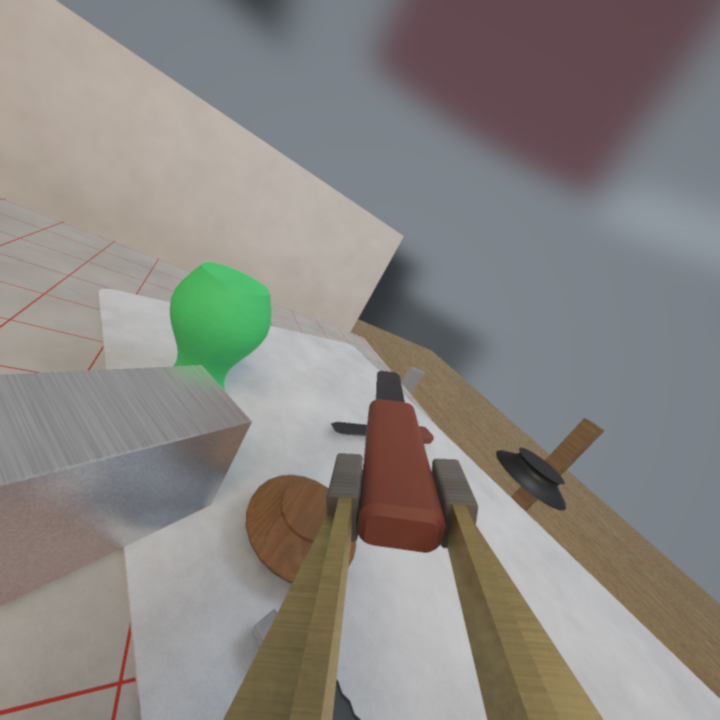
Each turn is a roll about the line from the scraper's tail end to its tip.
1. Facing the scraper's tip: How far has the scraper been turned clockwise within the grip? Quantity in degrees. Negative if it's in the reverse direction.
-5
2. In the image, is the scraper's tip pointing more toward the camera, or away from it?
away
